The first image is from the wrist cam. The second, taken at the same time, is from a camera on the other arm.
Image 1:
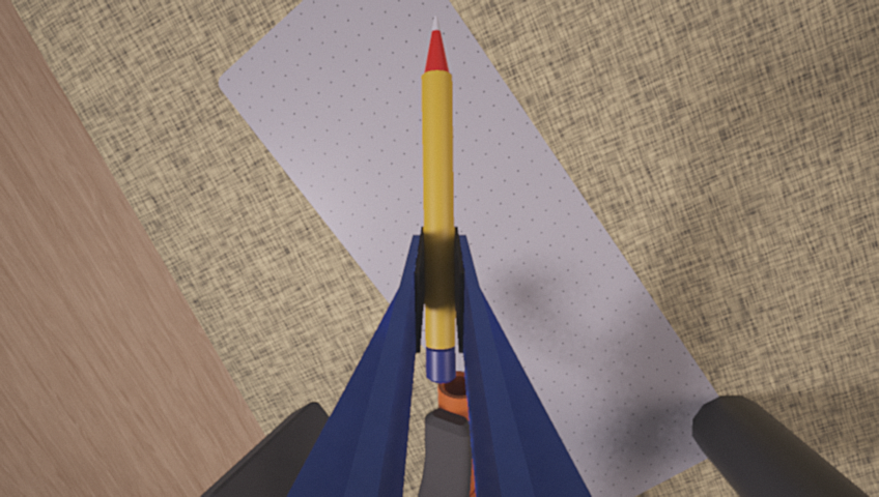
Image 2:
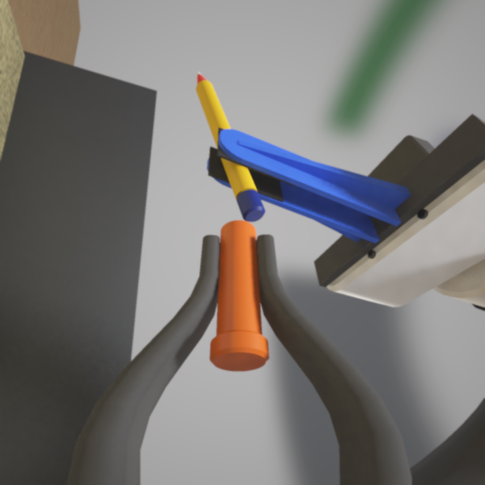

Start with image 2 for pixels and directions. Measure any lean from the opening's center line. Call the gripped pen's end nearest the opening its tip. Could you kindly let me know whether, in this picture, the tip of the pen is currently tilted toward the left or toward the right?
The tip is tilted toward the right.
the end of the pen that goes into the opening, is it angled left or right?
right
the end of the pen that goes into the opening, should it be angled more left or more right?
left
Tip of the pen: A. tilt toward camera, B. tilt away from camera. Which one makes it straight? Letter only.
A
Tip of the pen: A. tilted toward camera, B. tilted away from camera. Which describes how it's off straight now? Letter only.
B
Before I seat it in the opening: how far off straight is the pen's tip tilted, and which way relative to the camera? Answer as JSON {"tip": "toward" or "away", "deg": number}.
{"tip": "away", "deg": 9}
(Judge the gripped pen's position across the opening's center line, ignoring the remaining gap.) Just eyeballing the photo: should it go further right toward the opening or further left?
It should go further left.
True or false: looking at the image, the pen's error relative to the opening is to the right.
True
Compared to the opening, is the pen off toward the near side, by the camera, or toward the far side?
Toward the near side, 3 mm.
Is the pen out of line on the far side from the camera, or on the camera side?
On the camera side, 3 mm.
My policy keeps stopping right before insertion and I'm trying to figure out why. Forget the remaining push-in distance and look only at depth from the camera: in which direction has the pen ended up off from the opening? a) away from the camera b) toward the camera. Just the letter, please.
b
